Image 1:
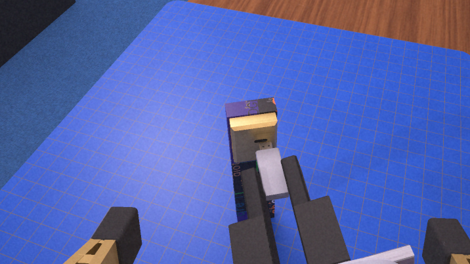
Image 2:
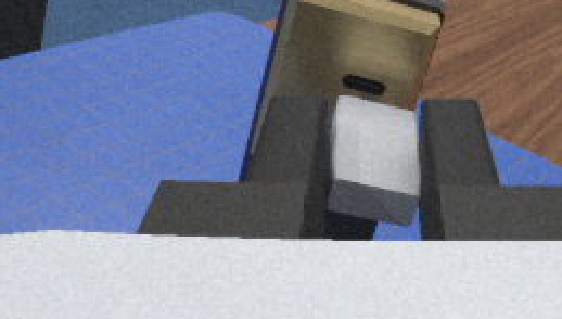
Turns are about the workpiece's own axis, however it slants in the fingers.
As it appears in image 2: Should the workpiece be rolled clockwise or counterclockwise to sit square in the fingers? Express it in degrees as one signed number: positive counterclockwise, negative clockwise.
14
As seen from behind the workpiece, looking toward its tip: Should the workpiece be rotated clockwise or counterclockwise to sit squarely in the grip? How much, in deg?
14 degrees counterclockwise
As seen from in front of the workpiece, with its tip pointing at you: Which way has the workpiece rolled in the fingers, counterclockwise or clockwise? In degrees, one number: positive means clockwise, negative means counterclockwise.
-14
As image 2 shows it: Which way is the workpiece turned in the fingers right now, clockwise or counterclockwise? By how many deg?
14 degrees clockwise
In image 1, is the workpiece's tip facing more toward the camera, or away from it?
Away
